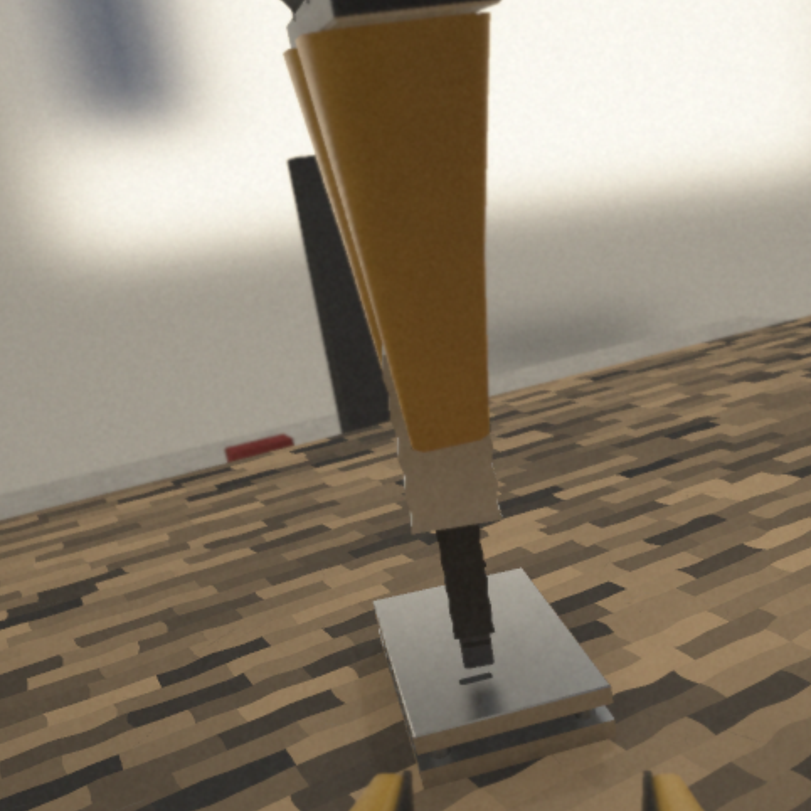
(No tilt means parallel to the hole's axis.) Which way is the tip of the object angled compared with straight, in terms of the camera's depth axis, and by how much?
Away from the camera, 6°
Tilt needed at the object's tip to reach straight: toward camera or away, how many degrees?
Toward, 6°
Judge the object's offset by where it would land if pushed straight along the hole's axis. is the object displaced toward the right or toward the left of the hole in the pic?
toward the right
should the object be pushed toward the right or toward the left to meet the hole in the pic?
toward the left
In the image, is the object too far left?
No
